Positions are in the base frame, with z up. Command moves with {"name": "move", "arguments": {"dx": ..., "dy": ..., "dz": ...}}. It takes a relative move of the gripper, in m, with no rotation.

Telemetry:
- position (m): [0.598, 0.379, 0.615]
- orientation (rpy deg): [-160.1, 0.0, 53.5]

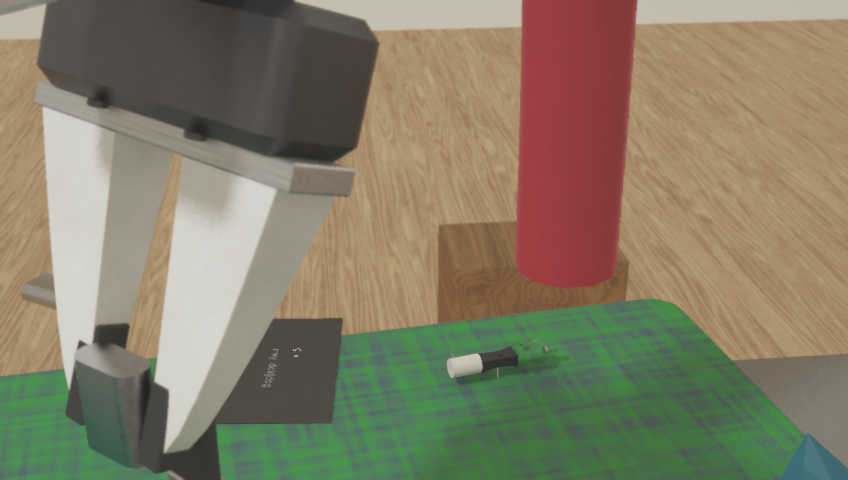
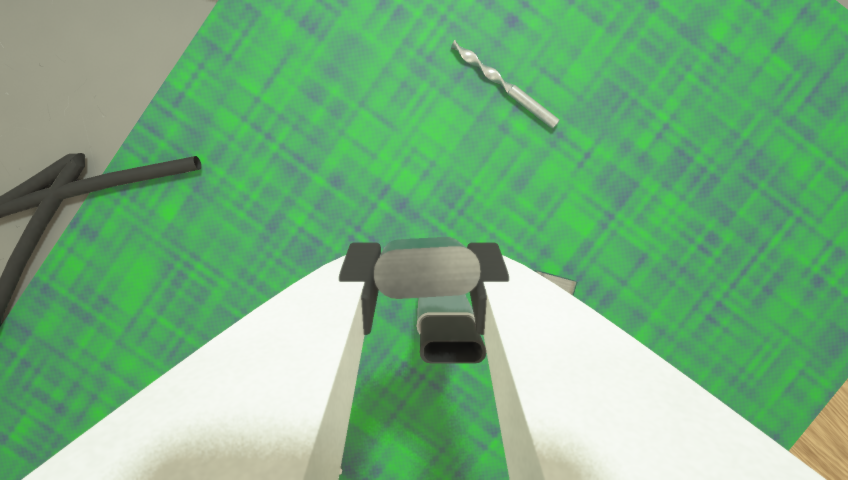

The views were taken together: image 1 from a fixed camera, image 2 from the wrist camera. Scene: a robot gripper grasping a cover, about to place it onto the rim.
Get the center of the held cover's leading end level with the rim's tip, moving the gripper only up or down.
{"name": "move", "arguments": {"dx": 0.000, "dy": 0.000, "dz": -0.001}}
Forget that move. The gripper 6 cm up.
{"name": "move", "arguments": {"dx": 0.000, "dy": 0.000, "dz": 0.060}}
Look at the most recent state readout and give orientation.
[-160.1, 0.0, 53.5]
